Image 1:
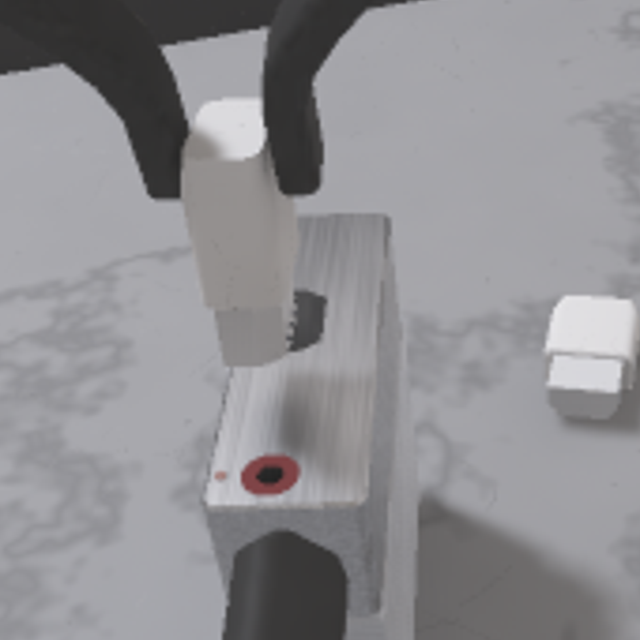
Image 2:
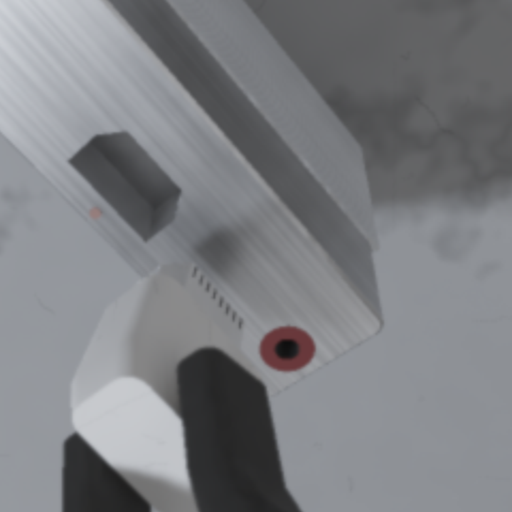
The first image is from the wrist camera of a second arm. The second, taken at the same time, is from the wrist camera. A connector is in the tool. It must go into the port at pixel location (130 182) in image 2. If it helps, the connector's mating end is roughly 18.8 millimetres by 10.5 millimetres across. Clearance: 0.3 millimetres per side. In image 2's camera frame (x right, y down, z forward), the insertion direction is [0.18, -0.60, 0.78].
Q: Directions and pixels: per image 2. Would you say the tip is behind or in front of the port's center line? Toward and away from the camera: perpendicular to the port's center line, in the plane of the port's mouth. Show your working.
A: Image 2: tip at (194, 309), port at (130, 182)
Image 1: tip at (263, 336), port at (296, 320)
Let g be the gap along the axis, d the offset away from image 2's camera, and s the offset to the right in image 2
s ≈ 15.0 mm
In image 2 it looks 15.6 mm out along the axis: 0.41 g + 0.91 d - 0.11 s = 15.6
In image 1 it looks -1.9 mm out along the axis: 0.79 g - 0.25 d - 0.56 s = -1.9
Solving: g = 12.5 mm, d = 13.3 mm
Answer: behind
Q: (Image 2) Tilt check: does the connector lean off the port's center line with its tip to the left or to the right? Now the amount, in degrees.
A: right, 4°
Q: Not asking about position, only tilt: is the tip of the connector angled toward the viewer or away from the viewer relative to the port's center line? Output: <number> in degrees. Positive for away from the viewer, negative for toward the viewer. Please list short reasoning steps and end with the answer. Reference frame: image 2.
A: Tip at (194, 309)
30 mm back along its center line: (165, 410)
If it were straight, that would be at (176, 422)
The difference has a component of 9.0 px toward the viewer
At about 5.8 px/mm, that's 9.0 / 5.8 = 1.6 mm
Its tail end leans asin(1.6 / 30) = 3° that way, so its tip points away from the viewer
Answer: 3
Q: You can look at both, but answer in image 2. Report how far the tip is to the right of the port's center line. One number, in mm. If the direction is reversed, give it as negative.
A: 15.0
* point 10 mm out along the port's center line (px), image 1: (289, 278)
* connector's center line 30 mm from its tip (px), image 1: (238, 183)
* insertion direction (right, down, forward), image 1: [0.04, 0.76, 0.65]
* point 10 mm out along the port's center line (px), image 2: (122, 208)
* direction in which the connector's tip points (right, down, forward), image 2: [0.23, -0.54, 0.81]
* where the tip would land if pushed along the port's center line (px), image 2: (200, 273)
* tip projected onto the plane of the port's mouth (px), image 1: (273, 389)
